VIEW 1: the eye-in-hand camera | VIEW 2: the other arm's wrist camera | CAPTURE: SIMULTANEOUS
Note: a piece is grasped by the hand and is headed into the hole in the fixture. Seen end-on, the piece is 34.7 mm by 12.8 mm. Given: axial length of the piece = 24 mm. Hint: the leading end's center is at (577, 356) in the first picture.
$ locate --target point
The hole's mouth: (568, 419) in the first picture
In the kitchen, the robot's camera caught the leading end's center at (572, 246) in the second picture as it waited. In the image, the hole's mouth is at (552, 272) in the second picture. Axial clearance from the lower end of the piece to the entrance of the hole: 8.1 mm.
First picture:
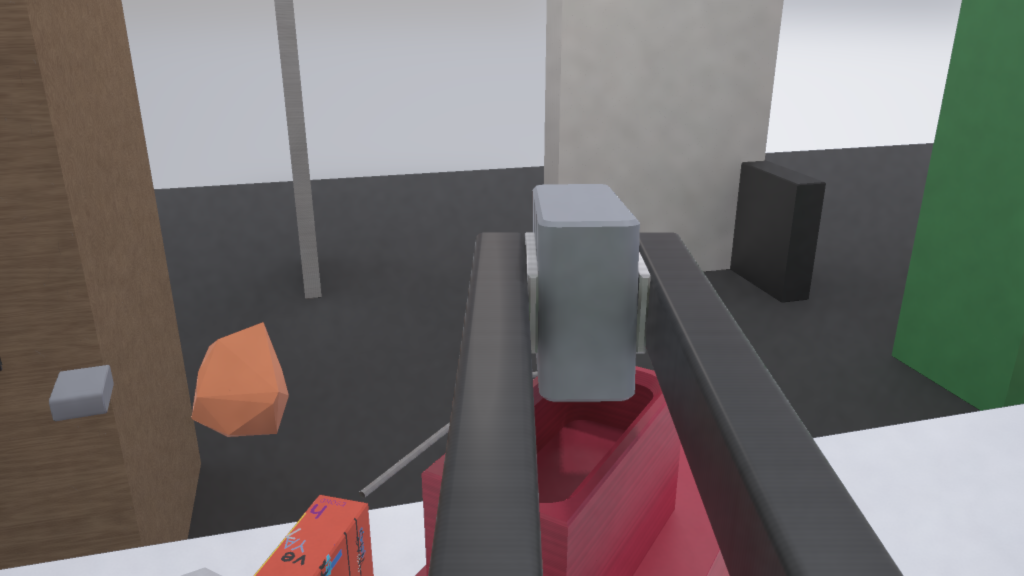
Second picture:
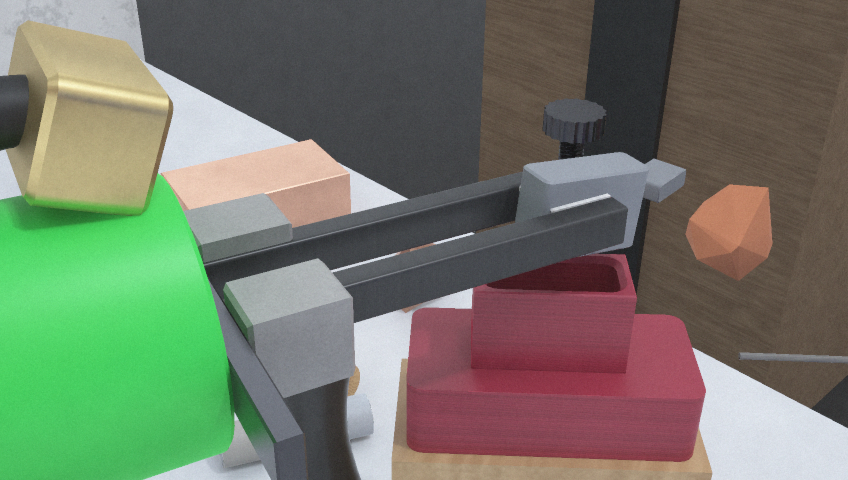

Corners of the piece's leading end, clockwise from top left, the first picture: (536, 323), (603, 322), (632, 400), (544, 401)
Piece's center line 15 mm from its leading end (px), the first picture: (578, 261)
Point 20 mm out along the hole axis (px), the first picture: (571, 296)
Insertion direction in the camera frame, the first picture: [0.00, 0.93, 0.37]
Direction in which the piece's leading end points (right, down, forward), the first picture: [0.01, 0.96, 0.27]
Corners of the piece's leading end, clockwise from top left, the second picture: (510, 245), (606, 228), (632, 246), (534, 265)
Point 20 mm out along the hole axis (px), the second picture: (558, 209)
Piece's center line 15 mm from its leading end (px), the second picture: (581, 197)
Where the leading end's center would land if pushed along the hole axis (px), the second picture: (569, 270)
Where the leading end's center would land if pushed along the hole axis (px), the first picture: (576, 403)
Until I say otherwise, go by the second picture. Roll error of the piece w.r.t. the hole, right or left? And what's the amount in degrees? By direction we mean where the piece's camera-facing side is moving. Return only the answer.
31° right
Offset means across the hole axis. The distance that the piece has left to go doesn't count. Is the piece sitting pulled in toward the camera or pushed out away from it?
Pushed out away from the camera, 2 mm.
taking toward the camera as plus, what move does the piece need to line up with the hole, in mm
+2 mm
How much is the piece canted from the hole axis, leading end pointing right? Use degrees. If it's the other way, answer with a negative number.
-4
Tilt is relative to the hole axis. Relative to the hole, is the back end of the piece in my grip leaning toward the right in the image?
Yes
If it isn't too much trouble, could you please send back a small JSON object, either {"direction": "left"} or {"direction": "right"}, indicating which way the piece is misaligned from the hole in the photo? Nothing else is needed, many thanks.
{"direction": "right"}
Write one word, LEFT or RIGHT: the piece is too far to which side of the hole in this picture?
RIGHT
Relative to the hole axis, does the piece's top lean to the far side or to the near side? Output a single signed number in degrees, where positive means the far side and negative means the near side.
4
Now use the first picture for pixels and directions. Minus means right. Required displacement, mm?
1 mm
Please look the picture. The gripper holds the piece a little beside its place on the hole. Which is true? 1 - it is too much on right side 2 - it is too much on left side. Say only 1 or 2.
1
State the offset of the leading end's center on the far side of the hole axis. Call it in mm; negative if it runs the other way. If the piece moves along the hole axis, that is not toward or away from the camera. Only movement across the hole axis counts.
5
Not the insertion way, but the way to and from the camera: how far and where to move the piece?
5 mm closer to the camera
